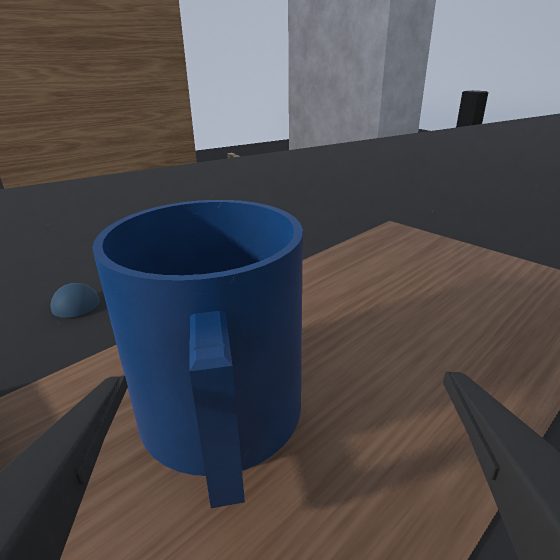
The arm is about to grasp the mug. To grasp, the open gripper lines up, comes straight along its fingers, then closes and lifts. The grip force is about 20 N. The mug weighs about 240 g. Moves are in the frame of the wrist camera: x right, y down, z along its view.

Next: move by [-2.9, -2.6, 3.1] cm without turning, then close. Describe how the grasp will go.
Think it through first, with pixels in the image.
Open fingertips: [76, 284] and [325, 280]
Their height above the table: 9.1 cm
Way in: clear.
The fingers overlap it by 0.8 cm from their tips.
They meet a corner or a slope.
That's too steep for friction to hold.
Answer: It slips out as the fingers close.

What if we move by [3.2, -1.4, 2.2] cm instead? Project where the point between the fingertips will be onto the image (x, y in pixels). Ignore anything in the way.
[381, 319]

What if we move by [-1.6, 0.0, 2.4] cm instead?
[234, 361]

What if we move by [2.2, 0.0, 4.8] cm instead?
[339, 349]

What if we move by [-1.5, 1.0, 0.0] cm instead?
[231, 414]

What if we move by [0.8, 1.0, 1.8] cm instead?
[308, 396]

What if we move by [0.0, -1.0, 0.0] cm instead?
[284, 341]

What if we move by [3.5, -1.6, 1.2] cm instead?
[400, 315]
